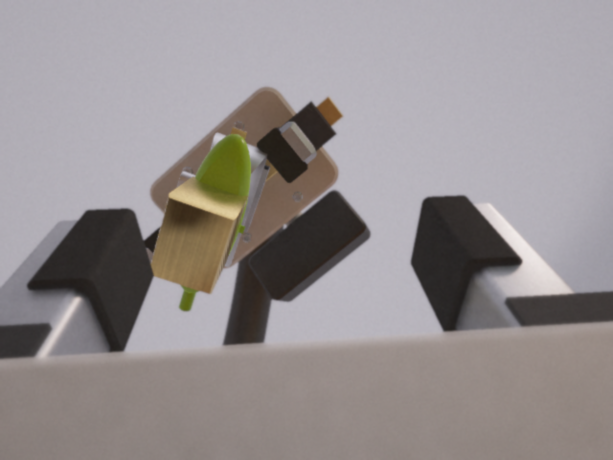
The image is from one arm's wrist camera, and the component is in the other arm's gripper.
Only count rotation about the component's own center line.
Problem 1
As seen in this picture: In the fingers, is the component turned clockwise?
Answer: no

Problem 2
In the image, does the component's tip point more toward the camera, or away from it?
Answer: toward

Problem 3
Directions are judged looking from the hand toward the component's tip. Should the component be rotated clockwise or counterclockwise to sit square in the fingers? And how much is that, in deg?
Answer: counterclockwise, 30°
